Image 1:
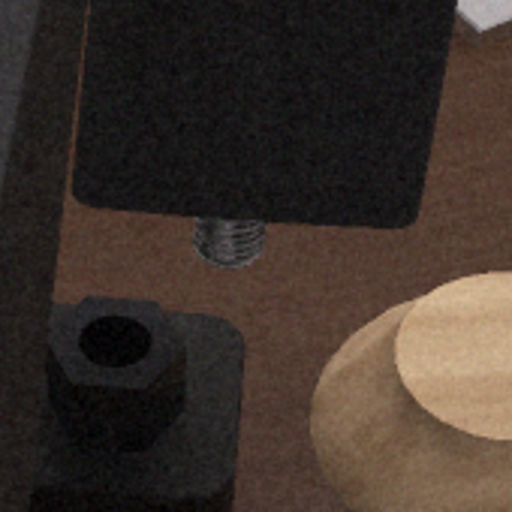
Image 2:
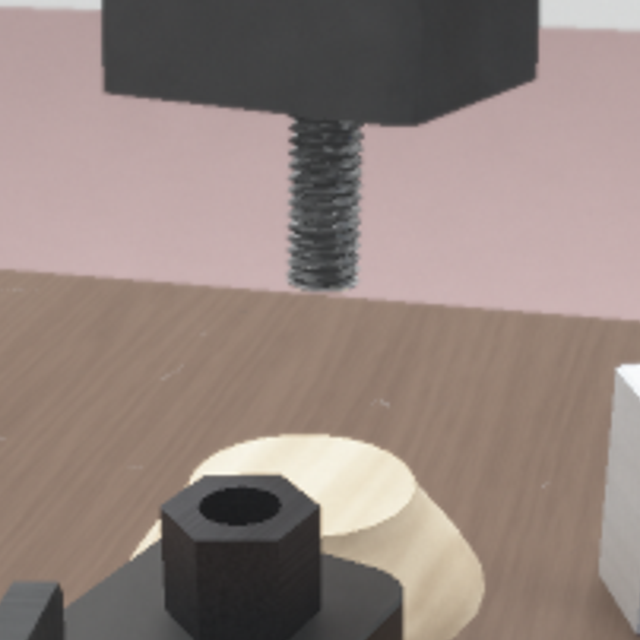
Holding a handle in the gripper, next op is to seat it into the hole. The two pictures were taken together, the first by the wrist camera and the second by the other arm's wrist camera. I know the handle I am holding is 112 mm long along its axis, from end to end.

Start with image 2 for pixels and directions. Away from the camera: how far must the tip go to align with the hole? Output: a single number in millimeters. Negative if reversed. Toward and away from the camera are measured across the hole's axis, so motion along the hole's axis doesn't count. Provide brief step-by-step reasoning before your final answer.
Image 2: tip at [322, 283], hole at [240, 505]
Image 1: tip at [227, 246], hole at [115, 341]
Let g be the gap along the axis, d the offset away from image 2's camera, and s the offset to the right in image 2
s ≈ 9.3 mm
In image 2 it looks 23.4 mm out along the axis: 0.88 g + 0.47 d - 0.01 s = 23.4
In image 1 it looks 12.5 mm across the axis (right is positive): 0.91 d + 0.42 s = 12.5
Solving: g = 21.7 mm, d = 9.4 mm
So: -9.4
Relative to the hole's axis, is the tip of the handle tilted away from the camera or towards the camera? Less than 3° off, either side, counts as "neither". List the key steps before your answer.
If it were straight, the handle would be seen about 70° from end-on
It's seen about 74° from end-on
Its upper end leans 74 - 70 = 4° away from the camera, so its tip points towards the camera
So: towards
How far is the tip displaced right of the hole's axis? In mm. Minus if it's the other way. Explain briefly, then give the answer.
Tip at [322, 283], hole at [240, 505]
Gap along the axis ≈ 21.6 mm
Pushed straight in, it lands at [323, 465]
Its miss has a component of 84.4 px right
Scale that way ≈ 9.09 px/mm
Offset = 84.4 / 9.09 = 9.3 mm
So: 9.3
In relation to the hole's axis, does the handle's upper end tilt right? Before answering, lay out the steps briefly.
Tip at [322, 283]
20 mm back along its center line: [327, 92]
If it were straight, that would be at [321, 95]
The difference has a component of 5.6 px right
At about 9.9 px/mm, that's 5.6 / 9.9 = 0.6 mm
Its upper end leans asin(0.6 / 20) = 2° that way, so its tip points left
So: yes
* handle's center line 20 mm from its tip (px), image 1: [246, 116]
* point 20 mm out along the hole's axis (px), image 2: [234, 331]
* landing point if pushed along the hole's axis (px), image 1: [220, 366]
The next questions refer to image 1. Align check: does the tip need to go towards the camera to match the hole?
no
